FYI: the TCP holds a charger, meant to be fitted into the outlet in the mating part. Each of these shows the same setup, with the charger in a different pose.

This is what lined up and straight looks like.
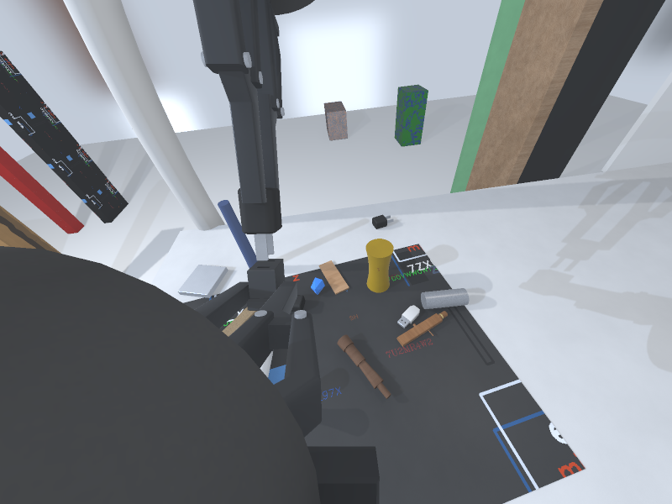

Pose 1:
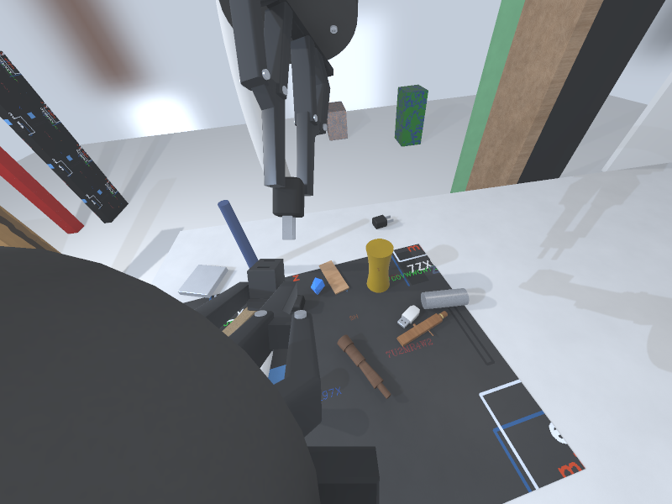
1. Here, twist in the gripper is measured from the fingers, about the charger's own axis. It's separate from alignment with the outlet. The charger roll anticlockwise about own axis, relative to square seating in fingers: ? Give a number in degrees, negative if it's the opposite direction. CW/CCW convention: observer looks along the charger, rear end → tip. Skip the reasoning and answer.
26
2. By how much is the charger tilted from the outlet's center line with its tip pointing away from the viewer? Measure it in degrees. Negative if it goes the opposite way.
-10
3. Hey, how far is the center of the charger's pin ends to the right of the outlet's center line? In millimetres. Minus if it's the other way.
14.9
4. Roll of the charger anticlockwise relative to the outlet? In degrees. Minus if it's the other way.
0

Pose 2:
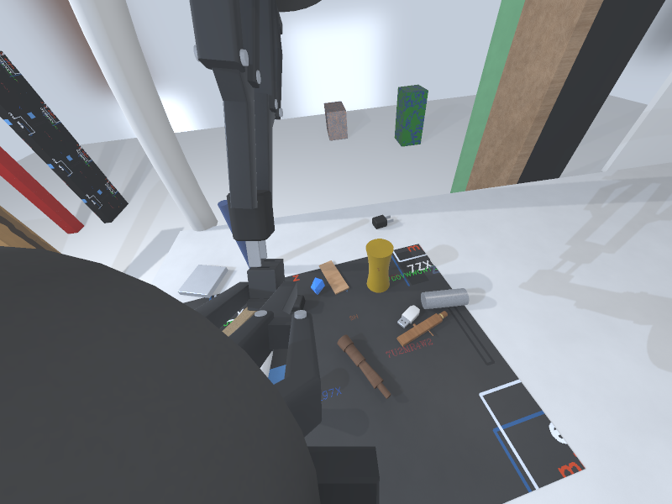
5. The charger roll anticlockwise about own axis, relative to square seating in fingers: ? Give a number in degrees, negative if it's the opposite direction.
0
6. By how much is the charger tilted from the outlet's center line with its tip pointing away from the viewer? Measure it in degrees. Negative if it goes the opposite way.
5
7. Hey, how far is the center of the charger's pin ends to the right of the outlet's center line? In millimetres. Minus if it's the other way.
-4.2
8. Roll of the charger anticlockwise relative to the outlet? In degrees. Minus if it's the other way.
1

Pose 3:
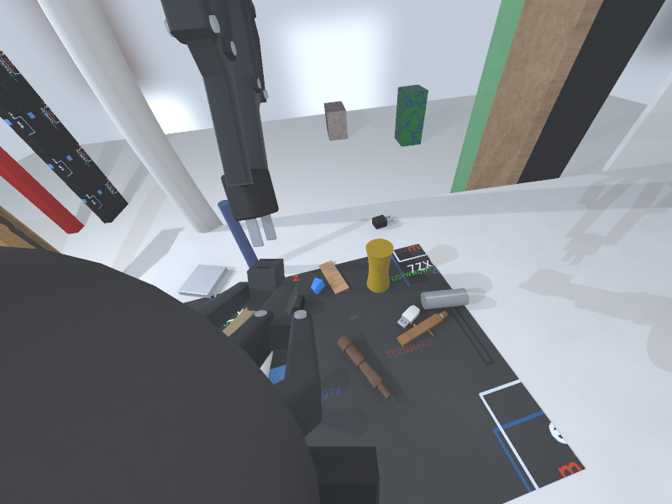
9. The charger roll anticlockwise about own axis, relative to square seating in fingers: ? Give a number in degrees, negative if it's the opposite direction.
-21
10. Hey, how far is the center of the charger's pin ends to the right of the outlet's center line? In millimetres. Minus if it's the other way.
0.6
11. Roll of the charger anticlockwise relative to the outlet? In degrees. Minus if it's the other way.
-20

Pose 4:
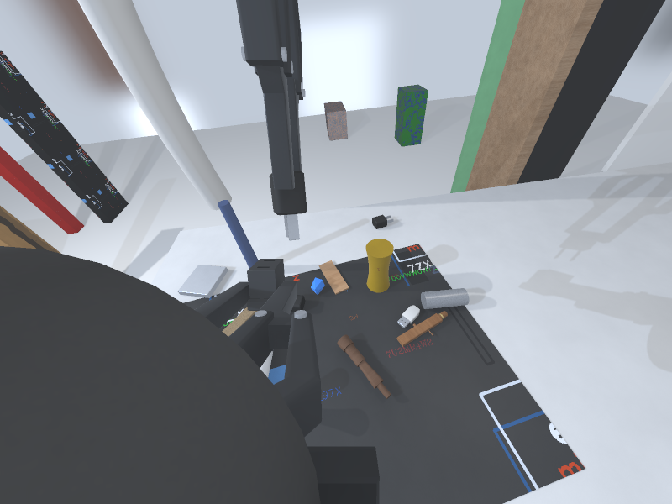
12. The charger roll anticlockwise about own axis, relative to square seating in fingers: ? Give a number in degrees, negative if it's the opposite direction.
19
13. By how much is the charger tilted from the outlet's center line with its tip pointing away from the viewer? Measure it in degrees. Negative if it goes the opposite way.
-1
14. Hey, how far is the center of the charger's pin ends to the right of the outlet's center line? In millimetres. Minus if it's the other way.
16.6
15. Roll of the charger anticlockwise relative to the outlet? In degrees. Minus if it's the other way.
19

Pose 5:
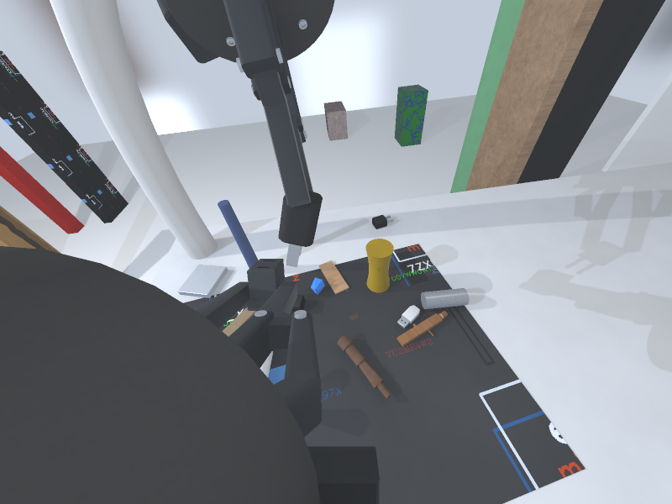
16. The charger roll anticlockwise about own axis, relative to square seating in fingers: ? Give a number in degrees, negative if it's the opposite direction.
7
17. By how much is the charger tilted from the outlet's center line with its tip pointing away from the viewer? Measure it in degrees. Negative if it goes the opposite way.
18
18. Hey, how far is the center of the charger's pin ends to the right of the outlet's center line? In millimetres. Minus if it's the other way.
15.5
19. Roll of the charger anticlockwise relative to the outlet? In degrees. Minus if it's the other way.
0
